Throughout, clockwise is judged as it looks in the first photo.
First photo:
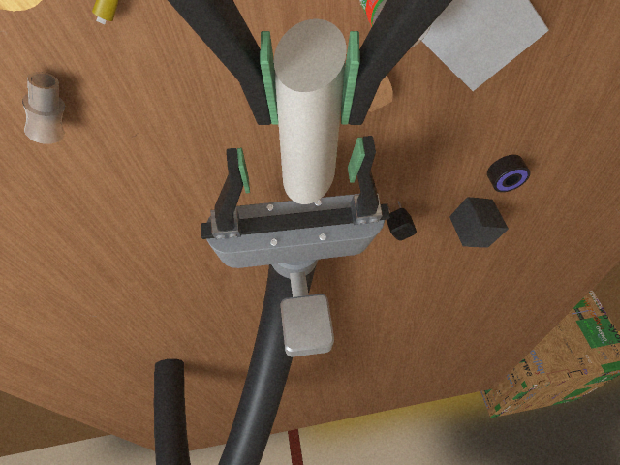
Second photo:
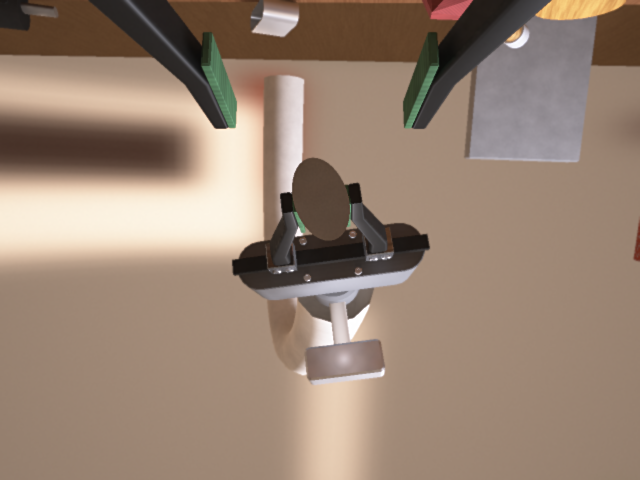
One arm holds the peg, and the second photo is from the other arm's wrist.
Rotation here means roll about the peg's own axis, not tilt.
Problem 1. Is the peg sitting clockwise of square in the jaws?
Yes
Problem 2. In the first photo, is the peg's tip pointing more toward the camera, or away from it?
Away
